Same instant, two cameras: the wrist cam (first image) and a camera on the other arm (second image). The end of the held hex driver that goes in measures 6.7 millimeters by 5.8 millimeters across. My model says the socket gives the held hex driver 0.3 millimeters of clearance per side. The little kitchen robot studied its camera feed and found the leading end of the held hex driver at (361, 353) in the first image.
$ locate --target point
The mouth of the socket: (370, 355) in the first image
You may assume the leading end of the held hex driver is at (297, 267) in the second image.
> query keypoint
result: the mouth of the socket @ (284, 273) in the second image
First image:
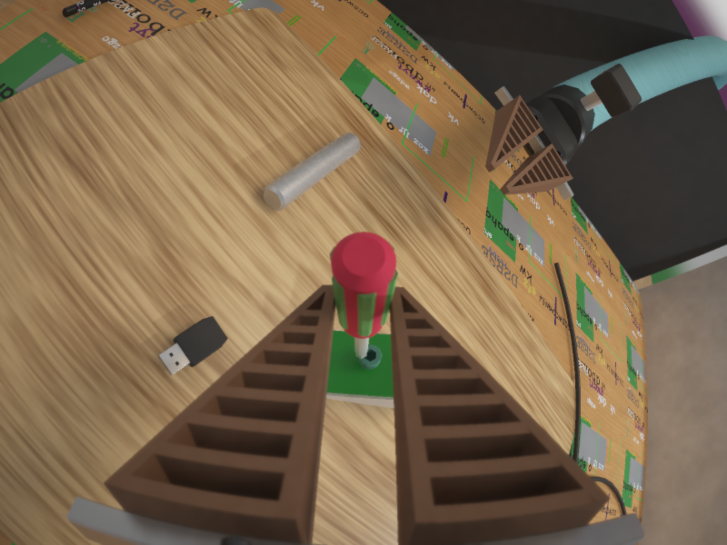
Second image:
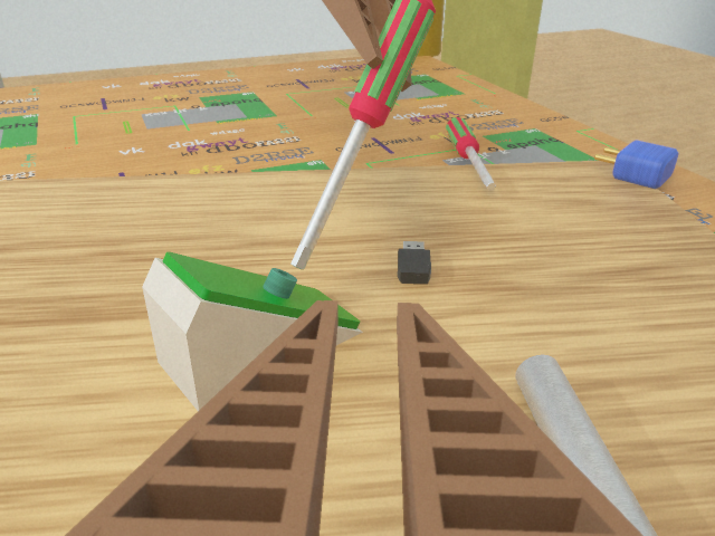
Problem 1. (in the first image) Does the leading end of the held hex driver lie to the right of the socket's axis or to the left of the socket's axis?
left
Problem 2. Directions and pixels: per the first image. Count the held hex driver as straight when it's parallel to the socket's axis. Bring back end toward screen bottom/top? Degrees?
Toward screen top, 3°
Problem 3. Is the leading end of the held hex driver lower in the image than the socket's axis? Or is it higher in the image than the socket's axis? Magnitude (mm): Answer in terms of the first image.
higher, 0.1 mm
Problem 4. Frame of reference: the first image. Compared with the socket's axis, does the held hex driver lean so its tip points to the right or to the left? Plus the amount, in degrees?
right, 2°
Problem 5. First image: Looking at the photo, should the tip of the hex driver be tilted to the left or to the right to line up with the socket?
To the left.
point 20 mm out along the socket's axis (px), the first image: (372, 346)
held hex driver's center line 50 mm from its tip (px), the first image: (361, 331)
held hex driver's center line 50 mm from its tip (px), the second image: (344, 163)
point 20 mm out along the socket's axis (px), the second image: (304, 232)
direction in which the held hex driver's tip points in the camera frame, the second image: [-0.42, 0.90, 0.08]
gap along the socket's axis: 4.3 mm
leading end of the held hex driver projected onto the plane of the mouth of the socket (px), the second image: (293, 276)
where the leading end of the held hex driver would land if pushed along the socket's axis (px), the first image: (360, 355)
